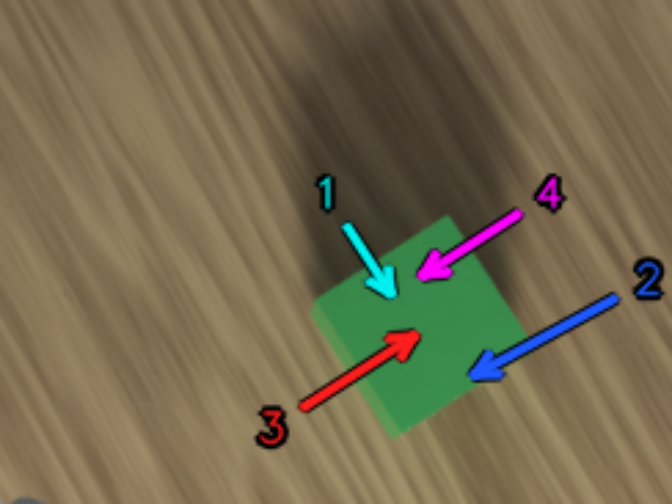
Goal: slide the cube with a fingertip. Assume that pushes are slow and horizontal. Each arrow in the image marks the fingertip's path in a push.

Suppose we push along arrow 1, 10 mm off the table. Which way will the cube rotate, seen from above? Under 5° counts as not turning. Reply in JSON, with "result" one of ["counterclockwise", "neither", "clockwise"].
{"result": "neither"}
